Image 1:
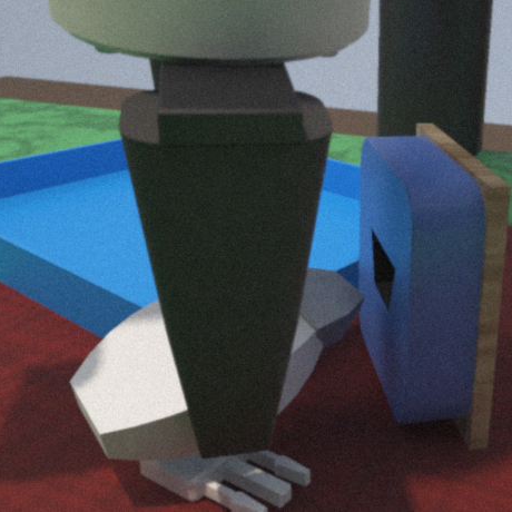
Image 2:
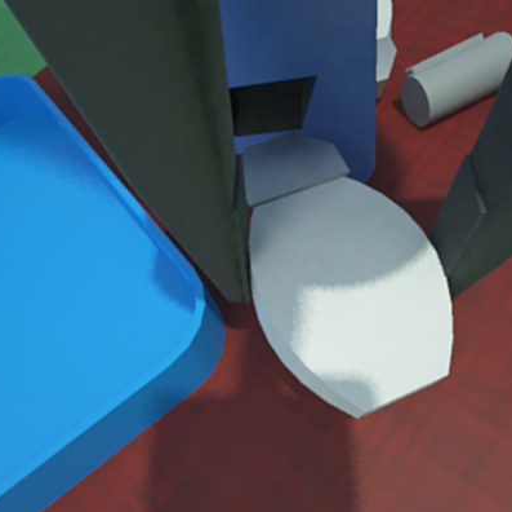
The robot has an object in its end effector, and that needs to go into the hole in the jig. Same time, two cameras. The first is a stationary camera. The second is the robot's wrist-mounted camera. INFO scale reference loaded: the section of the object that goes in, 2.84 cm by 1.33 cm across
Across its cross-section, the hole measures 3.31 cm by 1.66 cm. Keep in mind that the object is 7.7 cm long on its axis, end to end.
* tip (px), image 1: (350,292)
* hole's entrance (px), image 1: (381,272)
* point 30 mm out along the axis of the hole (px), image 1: (280,279)
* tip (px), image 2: (269,149)
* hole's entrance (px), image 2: (262,109)
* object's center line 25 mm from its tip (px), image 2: (306,218)
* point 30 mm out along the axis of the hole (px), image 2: (257,190)
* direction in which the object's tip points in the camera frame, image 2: [-0.40, -0.85, 0.33]
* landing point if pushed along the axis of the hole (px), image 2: (270,124)
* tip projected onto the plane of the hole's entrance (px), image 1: (382,290)

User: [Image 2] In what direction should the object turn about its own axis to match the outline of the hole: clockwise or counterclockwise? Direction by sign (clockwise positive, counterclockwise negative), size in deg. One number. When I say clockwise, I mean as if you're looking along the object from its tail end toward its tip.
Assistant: -11

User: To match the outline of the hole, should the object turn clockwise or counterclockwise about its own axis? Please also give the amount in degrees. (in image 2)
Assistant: 11° counterclockwise

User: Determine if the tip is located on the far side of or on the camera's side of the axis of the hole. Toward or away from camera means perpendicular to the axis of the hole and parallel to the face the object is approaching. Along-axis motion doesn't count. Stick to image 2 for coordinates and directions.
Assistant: far side

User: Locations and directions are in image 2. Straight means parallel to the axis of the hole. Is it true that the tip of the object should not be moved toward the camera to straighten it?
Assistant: Yes

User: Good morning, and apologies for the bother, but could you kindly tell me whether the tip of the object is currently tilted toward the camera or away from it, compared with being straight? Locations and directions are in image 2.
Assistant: Toward

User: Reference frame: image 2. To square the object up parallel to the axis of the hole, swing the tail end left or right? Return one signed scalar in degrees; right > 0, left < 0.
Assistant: -25

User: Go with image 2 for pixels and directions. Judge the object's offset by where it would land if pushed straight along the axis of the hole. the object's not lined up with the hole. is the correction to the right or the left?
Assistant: to the left

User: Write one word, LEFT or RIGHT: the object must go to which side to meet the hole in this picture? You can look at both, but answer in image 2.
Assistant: LEFT
